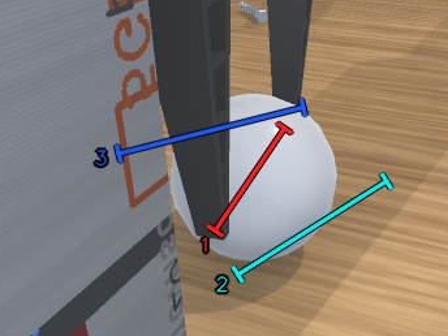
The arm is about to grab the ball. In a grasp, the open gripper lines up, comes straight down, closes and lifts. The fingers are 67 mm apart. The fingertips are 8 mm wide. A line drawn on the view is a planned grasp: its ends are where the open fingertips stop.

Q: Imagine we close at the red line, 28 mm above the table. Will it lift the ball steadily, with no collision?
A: Yes
